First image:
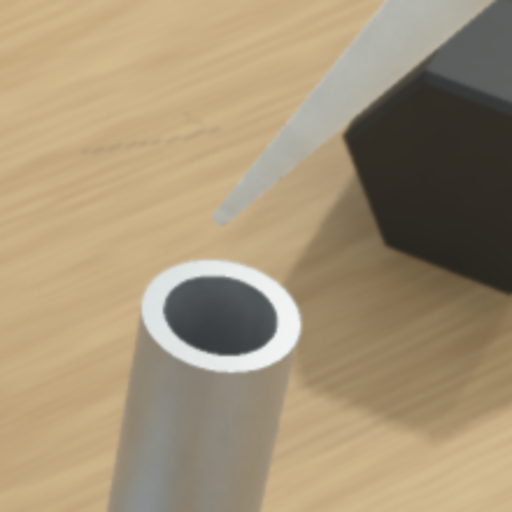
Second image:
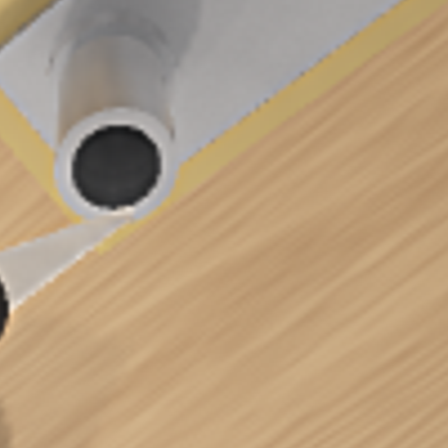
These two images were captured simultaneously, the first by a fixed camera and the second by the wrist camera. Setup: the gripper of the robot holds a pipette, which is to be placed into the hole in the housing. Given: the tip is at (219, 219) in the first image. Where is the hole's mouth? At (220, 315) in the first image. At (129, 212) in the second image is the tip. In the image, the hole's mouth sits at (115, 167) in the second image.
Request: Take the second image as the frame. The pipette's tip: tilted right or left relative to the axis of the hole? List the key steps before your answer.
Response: Tip at (129, 212)
30 mm back along its center line: (28, 267)
If it were straight, that would be at (135, 286)
The difference has a component of 105.3 px left
At about 8.22 px/mm, that's 105.3 / 8.22 = 12.8 mm
Its back end leans asin(12.8 / 30) = 25° that way, so its tip points right
So: right

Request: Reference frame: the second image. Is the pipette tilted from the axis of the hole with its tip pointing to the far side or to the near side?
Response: far side

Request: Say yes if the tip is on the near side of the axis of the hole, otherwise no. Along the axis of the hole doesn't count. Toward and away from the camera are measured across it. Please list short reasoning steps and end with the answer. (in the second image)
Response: The second image: tip at (129, 212), hole at (115, 167)
The first image: tip at (219, 219), hole at (220, 315)
Let g be the gap along the axis, d the offset away from the second image's camera, and s the offset to the right in the second image
s ≈ 1.5 mm
In the second image it looks 6.4 mm out along the axis: 0.28 g + 0.96 d - 0.01 s = 6.4
In the first image it looks 10.1 mm out along the axis: 0.73 g + 0.67 d - 0.13 s = 10.1
Solving: g = 10.9 mm, d = 3.5 mm
So: no

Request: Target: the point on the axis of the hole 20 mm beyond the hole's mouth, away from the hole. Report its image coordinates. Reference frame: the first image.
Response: (247, 178)

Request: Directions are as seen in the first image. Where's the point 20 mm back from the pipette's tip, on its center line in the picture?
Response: (326, 110)

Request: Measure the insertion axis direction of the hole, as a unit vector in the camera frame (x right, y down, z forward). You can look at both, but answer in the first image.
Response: [-0.08, 0.76, 0.65]

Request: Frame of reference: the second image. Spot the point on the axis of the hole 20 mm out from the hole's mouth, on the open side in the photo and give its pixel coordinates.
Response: (118, 209)

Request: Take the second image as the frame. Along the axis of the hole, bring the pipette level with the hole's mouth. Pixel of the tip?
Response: (127, 189)

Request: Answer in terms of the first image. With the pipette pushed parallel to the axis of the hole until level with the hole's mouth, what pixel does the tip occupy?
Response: (205, 292)
